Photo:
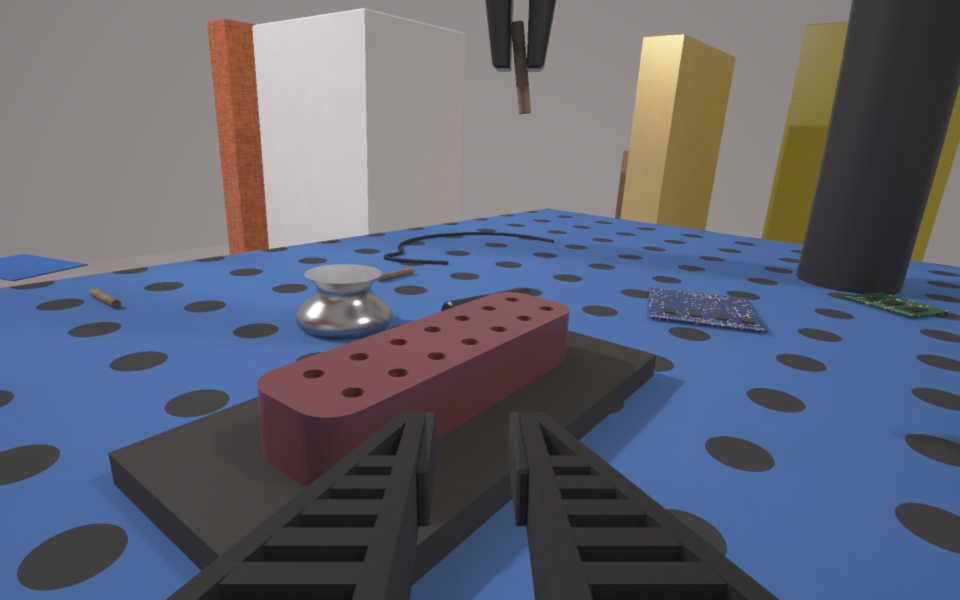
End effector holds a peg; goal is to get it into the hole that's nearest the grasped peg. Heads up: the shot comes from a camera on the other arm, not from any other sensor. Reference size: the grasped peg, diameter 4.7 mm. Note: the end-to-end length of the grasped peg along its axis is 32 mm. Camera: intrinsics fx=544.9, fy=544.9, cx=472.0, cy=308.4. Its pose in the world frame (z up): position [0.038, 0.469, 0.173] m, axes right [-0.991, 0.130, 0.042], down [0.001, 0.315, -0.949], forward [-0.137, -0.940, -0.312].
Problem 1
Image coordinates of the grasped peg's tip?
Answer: [525, 113]

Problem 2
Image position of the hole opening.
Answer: [512, 299]

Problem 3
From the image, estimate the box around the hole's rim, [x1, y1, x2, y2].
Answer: [505, 297, 519, 301]

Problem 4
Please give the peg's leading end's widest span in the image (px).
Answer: 12 px

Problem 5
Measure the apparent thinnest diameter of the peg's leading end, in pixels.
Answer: 1 px

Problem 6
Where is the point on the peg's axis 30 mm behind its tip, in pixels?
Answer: [517, 27]

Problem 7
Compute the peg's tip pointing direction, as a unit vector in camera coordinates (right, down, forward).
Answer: [0.12, 0.95, 0.29]

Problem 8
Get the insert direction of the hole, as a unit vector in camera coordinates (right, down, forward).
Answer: [-0.04, 0.95, 0.31]

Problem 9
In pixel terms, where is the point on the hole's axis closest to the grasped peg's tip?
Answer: [524, 113]

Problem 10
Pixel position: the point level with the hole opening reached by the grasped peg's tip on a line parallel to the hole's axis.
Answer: [512, 299]

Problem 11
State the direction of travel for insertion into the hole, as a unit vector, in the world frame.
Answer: [0.00, 0.00, -1.00]

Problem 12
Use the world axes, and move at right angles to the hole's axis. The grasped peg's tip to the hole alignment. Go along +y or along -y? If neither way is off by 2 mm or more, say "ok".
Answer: ok

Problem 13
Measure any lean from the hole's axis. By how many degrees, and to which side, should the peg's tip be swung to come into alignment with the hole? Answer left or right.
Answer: 9 degrees, left

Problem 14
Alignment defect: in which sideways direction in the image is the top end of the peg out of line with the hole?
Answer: Left

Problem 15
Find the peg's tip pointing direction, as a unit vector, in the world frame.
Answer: [-0.16, 0.04, -0.99]

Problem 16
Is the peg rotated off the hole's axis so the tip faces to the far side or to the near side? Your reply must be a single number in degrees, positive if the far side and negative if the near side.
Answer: -1

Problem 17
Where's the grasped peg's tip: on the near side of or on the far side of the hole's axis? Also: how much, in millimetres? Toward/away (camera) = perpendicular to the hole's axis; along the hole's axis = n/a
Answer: 0 mm

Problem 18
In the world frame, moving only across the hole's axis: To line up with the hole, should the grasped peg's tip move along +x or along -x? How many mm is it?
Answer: 0 mm
